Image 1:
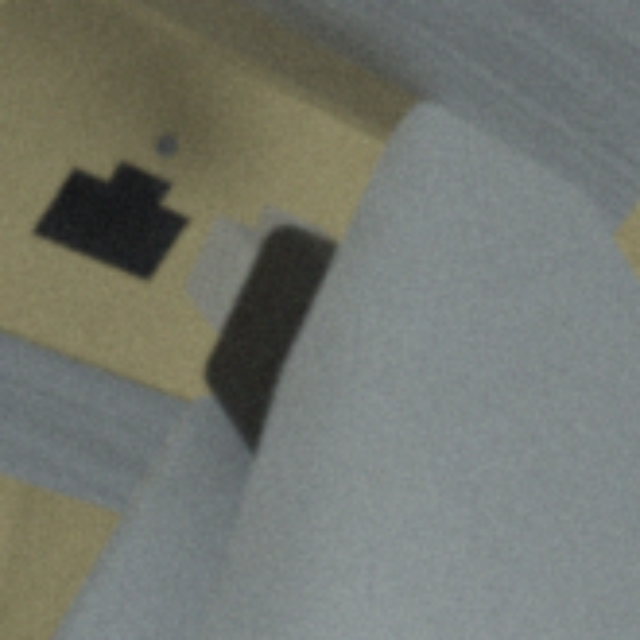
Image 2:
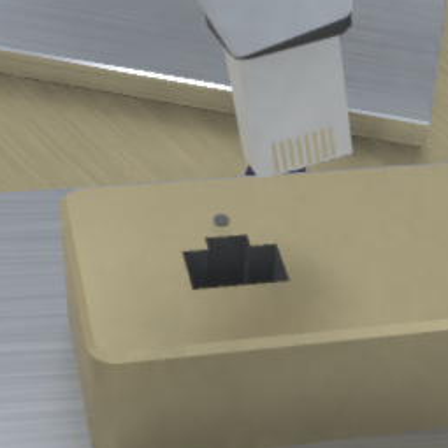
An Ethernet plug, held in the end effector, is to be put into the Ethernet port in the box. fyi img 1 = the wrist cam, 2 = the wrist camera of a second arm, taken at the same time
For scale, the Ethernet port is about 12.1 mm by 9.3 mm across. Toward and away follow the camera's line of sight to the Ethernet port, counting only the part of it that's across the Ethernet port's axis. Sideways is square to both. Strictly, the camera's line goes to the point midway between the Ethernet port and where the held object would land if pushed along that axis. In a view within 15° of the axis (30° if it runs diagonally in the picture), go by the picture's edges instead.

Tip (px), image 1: (263, 276)
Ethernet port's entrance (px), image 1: (112, 225)
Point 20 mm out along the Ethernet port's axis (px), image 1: (171, 362)
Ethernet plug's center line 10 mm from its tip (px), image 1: (298, 312)
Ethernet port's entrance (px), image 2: (235, 266)
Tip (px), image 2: (297, 156)
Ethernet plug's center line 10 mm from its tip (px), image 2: (285, 74)
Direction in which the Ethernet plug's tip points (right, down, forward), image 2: [0.15, 0.73, 0.67]
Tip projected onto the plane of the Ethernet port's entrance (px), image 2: (288, 231)
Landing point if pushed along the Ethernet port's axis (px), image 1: (225, 207)

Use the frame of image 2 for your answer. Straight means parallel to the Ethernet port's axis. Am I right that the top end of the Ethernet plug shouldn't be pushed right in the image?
No

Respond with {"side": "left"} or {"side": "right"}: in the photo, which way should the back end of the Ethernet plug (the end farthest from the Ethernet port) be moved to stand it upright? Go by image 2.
{"side": "right"}

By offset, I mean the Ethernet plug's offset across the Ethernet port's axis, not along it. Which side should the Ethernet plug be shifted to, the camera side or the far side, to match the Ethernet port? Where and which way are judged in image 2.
The camera side, 7.8 mm.

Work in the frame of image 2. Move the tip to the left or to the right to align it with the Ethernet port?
Left

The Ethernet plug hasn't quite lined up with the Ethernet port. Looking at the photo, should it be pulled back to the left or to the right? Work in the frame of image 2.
It should be pulled back to the left.

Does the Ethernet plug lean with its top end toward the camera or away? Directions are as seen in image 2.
away

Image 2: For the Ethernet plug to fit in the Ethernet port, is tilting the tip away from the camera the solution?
Yes

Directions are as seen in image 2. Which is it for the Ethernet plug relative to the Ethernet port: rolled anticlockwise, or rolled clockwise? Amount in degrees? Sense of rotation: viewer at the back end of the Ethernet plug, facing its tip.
Anticlockwise, 4 deg

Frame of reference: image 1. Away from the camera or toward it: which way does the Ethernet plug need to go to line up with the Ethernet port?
toward

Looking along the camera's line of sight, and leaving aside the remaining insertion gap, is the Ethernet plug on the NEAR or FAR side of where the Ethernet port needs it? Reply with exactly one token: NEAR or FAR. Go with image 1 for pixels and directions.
FAR
